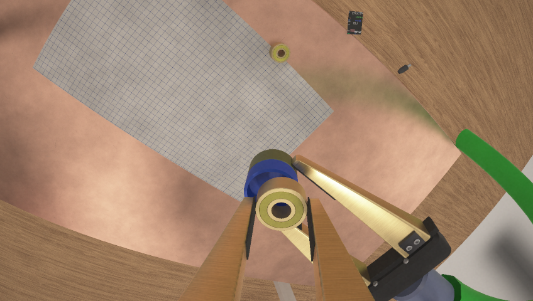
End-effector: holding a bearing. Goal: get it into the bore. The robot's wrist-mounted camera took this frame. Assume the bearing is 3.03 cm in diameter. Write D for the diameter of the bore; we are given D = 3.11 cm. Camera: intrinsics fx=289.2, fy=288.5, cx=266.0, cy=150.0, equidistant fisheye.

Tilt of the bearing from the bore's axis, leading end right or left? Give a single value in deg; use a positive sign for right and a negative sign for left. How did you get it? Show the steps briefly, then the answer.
Leading end at [281, 198]
10 mm back along its center line: [281, 207]
If it were straight, that would be at [281, 207]
The difference has a component of 0.1 px right
At about 1.72 px/mm, that's 0.1 / 1.72 = 0.1 mm
Its tail end leans asin(0.1 / 10) = 1° that way, so its leading end points left
=> -1
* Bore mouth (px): [271, 193]
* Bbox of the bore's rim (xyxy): [247, 171, 295, 213]
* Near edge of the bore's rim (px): [272, 171]
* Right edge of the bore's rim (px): [295, 194]
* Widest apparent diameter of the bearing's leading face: 49 px
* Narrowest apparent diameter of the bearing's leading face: 41 px
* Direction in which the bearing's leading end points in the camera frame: [0.05, -0.38, 0.92]
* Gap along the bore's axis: 6.9 mm
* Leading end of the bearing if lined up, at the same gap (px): [270, 199]
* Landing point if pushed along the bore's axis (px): [281, 192]
